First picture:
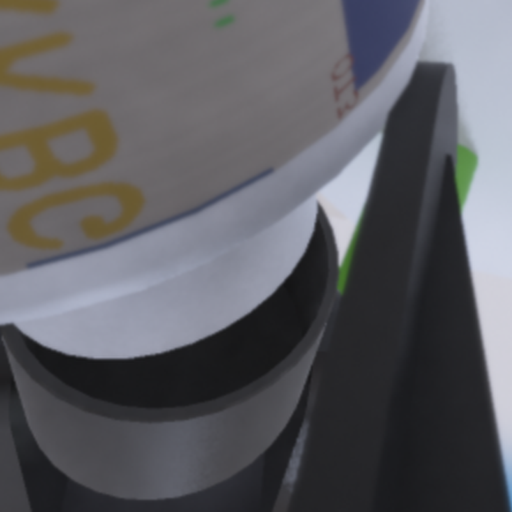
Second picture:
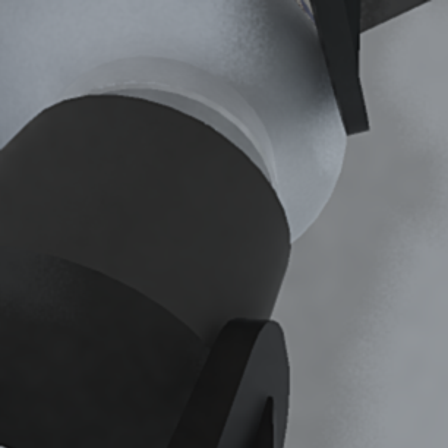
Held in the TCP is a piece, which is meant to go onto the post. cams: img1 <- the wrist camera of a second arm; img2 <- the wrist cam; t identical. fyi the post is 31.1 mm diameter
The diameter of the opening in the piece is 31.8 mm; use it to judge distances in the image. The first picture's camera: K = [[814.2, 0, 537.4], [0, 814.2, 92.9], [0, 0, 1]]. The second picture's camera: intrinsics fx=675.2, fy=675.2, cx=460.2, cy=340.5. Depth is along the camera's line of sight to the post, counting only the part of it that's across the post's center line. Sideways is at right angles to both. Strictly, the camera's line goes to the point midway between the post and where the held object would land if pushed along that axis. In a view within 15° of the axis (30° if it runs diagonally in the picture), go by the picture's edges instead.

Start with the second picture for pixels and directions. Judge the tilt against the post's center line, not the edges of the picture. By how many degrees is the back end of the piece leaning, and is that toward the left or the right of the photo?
12°, toward the left.

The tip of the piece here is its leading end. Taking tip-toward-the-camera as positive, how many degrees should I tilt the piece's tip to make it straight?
-14 degrees

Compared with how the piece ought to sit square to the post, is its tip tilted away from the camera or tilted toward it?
Toward it

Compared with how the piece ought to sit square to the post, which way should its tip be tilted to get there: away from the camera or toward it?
Away from the camera
